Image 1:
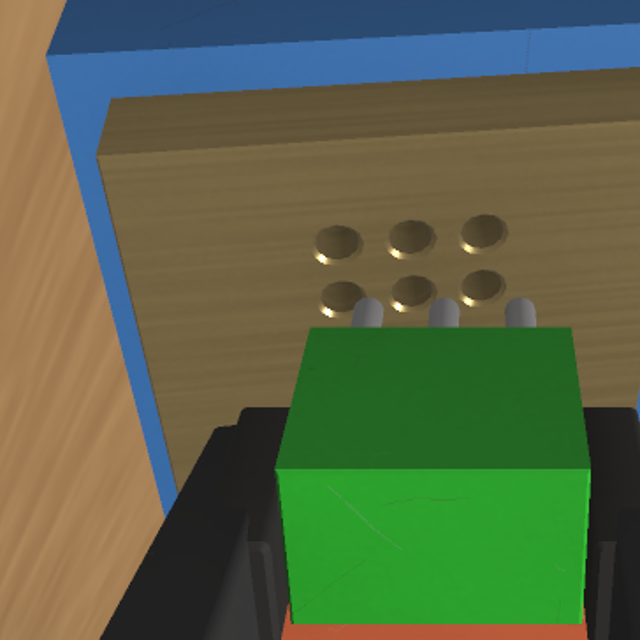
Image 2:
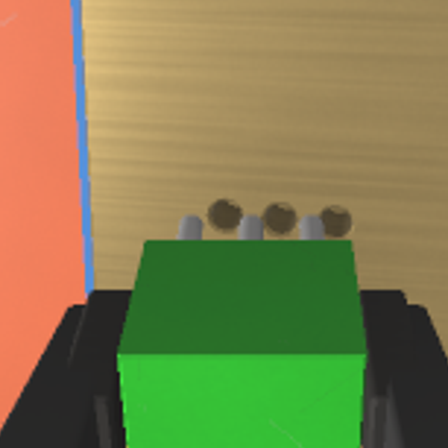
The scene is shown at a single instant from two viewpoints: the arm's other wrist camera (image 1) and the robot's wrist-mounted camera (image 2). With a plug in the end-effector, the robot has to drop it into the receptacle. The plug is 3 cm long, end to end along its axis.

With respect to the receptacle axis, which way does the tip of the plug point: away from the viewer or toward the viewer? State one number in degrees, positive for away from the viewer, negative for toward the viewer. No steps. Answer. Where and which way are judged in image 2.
-8

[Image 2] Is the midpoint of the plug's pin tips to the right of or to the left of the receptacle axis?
left

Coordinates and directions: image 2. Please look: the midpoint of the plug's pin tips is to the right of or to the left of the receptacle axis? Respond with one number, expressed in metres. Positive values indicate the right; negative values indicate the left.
-0.004

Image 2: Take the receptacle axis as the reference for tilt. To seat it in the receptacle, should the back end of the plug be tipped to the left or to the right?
left

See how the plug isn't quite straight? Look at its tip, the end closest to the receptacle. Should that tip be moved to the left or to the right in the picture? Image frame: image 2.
Right

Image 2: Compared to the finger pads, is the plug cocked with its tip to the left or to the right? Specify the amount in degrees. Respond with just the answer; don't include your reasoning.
0 deg

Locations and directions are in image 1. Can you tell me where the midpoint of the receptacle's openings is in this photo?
(411, 267)

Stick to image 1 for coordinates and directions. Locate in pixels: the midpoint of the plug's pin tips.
(444, 341)

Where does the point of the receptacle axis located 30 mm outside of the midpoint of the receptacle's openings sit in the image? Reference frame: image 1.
(439, 489)

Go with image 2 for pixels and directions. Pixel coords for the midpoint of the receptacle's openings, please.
(280, 245)

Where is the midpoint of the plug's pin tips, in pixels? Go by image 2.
(251, 249)

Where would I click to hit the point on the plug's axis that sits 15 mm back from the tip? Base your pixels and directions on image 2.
(248, 323)

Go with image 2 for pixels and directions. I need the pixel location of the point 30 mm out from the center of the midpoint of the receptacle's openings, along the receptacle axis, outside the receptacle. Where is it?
(245, 358)

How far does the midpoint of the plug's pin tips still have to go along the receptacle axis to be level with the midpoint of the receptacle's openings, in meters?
0.009 m

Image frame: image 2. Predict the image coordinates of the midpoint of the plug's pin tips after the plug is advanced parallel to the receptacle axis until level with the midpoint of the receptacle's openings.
(261, 223)

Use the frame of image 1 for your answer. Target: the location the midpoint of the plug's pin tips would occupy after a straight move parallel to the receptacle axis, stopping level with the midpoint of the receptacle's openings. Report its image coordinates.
(436, 287)

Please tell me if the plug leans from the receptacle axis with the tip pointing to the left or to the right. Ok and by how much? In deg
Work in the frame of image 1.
7 deg right
